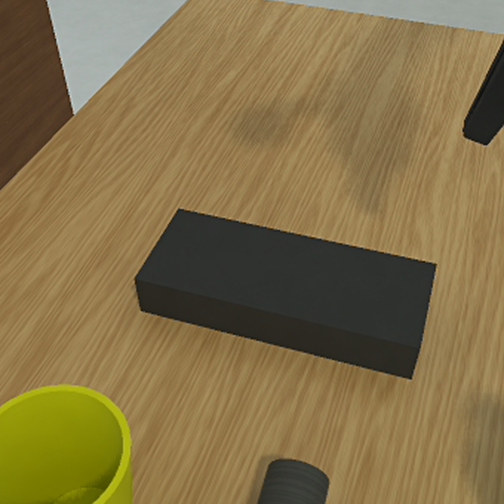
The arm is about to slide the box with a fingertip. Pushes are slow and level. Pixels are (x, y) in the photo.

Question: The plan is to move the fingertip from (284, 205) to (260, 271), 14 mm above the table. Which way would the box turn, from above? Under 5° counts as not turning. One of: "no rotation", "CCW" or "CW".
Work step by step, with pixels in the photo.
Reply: In the photo, it goes mostly down.
The center of mass is at (286, 287).
The push's line passes left of the center of mass.
Pushing down, left of the center of mass, turns it counterclockwise.
Answer: CCW
